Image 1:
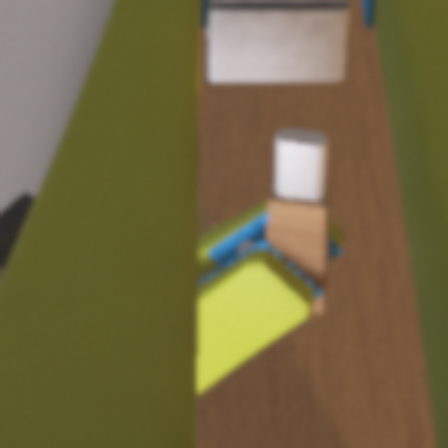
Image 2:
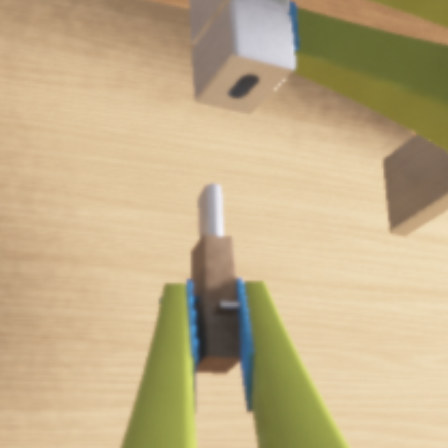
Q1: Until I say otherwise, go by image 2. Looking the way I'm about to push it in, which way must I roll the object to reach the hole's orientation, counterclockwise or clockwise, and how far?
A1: Clockwise, 10°.
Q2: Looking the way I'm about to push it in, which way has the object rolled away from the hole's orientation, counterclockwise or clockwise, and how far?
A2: Counterclockwise, 10°.
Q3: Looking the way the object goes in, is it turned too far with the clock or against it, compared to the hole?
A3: Against it
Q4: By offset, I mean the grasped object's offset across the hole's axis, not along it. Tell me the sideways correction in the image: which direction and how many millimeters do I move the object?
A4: Right, 7.0 mm
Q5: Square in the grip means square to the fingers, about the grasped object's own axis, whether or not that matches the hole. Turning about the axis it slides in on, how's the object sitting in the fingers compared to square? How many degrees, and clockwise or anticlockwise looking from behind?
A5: 14 degrees clockwise
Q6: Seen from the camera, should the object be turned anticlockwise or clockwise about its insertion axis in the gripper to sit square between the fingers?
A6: Anticlockwise
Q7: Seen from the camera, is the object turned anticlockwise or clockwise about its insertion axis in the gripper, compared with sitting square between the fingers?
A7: Clockwise
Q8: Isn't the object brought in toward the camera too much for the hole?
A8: No
